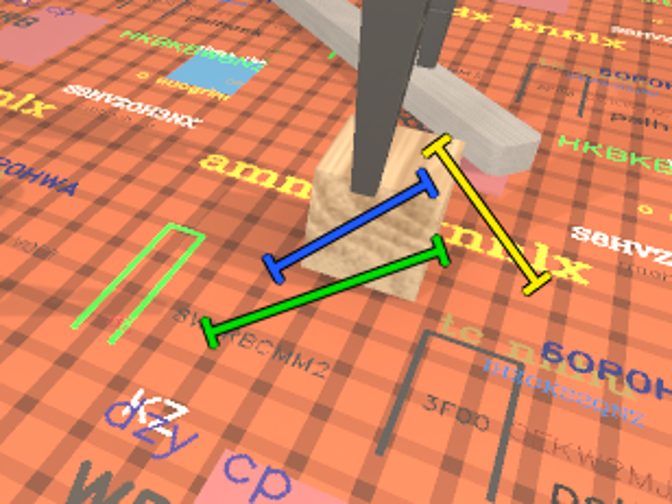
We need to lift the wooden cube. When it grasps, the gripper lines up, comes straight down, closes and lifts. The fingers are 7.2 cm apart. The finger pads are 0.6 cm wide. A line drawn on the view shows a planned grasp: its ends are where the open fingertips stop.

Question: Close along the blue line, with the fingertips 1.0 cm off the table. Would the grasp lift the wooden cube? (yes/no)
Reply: yes
